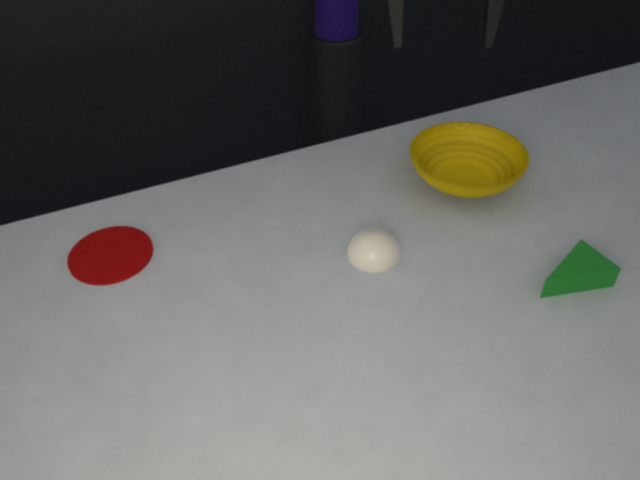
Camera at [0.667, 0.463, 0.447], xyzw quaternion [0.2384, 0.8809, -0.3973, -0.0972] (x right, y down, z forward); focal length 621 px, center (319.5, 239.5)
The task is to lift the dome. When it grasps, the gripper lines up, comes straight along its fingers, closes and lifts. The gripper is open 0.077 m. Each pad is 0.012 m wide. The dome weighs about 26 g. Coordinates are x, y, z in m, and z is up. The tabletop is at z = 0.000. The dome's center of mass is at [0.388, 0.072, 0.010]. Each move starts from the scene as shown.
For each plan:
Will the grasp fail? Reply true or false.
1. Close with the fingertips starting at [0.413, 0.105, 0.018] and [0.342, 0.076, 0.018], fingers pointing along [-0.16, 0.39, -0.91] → true
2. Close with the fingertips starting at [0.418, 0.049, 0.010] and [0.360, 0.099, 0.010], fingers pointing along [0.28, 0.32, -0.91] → false
